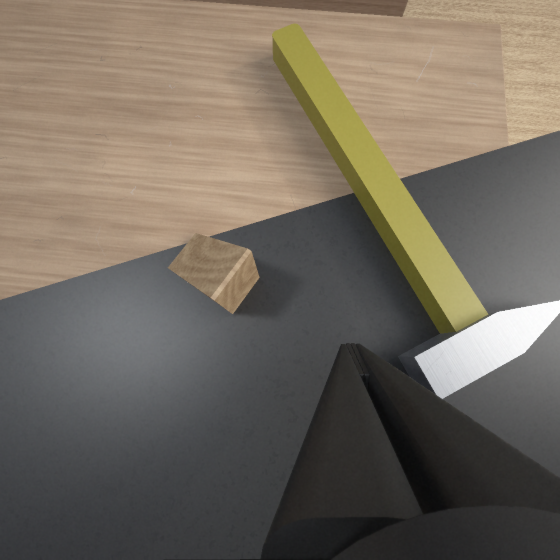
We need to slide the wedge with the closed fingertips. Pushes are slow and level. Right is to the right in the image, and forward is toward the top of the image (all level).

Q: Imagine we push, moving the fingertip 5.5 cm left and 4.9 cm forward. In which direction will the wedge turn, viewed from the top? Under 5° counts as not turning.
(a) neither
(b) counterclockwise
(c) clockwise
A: b

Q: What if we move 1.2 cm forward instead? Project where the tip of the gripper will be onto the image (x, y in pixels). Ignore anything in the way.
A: (347, 331)

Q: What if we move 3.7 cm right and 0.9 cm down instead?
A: (427, 359)

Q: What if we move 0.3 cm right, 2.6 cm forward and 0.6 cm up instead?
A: (357, 297)

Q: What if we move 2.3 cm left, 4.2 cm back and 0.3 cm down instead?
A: (295, 464)
